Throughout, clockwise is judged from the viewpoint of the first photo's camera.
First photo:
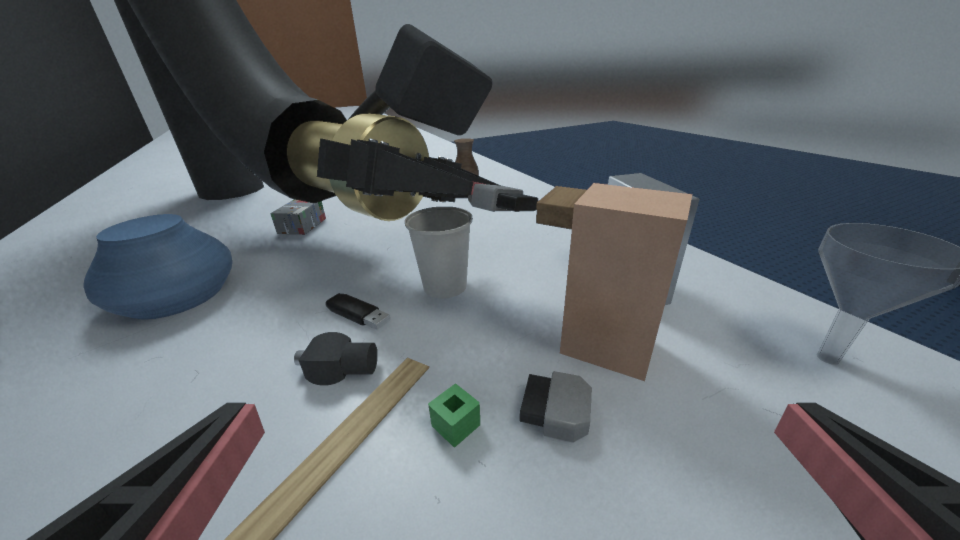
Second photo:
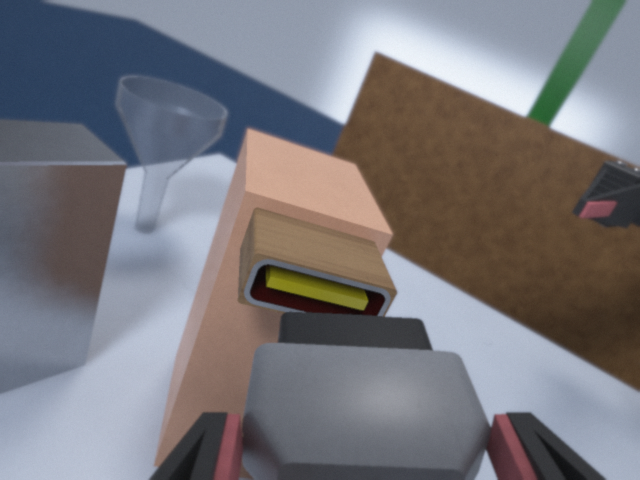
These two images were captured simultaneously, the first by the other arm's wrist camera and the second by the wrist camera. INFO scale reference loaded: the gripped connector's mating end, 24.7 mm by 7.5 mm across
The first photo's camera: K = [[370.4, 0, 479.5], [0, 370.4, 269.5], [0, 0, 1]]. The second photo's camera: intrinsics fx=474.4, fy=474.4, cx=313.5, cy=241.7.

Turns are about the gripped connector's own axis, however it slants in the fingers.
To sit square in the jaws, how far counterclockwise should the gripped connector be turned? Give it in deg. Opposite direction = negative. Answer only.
-3
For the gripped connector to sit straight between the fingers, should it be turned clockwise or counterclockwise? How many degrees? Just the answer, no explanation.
Clockwise, 3°
